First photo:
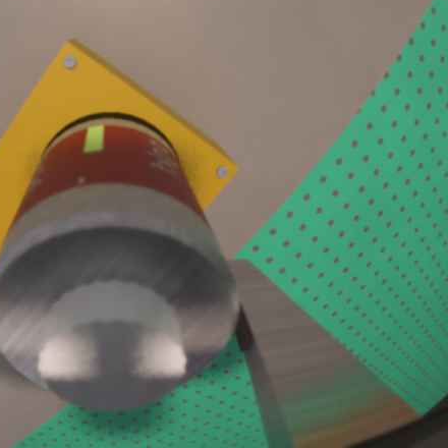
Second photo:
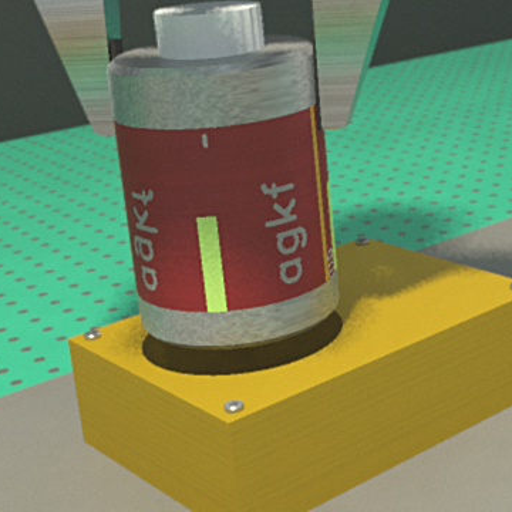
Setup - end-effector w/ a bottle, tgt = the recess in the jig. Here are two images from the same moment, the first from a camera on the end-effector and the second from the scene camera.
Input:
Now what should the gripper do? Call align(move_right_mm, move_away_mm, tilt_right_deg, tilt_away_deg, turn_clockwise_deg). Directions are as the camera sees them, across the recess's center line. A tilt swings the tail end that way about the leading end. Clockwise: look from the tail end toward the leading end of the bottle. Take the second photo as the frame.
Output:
align(-0.3, 0.0, 0, 0, 0)
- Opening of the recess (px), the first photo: (110, 183)
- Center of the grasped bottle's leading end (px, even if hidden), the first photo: (109, 190)
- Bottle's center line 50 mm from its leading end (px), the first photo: (110, 261)
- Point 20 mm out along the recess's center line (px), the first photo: (110, 204)
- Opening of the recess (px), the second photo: (243, 333)
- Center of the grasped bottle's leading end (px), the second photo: (241, 312)
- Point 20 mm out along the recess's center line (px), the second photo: (235, 270)
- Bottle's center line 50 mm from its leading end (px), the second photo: (223, 150)
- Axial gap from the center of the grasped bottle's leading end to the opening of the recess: 6.7 mm
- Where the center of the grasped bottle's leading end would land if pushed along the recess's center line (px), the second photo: (244, 333)
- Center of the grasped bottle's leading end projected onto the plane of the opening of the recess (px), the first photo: (109, 183)
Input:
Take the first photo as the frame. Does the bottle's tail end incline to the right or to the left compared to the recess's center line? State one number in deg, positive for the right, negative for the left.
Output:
0
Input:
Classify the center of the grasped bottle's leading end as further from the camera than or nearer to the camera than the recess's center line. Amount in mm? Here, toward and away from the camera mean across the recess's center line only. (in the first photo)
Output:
Further, 0.1 mm
